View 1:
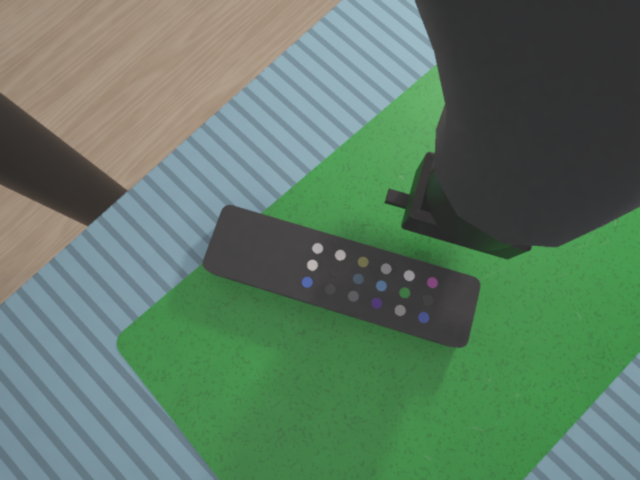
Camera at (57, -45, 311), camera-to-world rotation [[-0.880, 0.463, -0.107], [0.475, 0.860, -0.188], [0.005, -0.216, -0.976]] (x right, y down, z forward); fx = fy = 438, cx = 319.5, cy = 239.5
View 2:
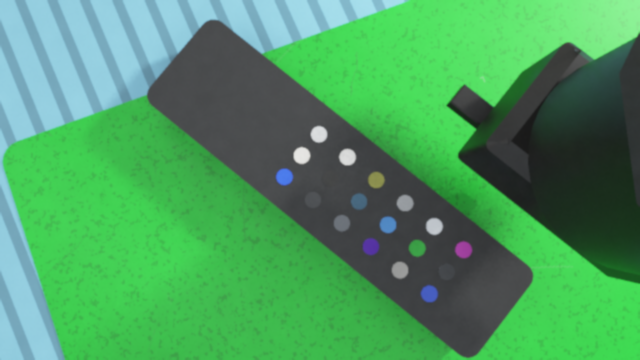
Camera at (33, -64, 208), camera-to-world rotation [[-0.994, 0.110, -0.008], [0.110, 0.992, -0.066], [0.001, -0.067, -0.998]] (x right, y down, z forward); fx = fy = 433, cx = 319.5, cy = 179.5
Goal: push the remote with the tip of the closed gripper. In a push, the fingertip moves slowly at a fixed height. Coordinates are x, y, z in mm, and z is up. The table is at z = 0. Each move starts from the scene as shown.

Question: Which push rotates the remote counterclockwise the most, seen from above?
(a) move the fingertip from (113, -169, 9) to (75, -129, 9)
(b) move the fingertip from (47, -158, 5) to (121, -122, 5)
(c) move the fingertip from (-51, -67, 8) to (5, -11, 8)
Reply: (b)

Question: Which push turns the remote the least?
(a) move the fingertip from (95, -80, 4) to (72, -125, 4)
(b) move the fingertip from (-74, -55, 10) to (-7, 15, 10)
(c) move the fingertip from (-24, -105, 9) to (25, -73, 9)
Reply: (c)

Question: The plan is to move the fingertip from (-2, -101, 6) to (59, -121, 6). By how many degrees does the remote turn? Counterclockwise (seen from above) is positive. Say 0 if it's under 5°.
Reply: 11

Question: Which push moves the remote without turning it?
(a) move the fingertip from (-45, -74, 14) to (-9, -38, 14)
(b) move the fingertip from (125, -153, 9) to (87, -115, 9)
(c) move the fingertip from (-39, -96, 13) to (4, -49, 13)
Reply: (b)
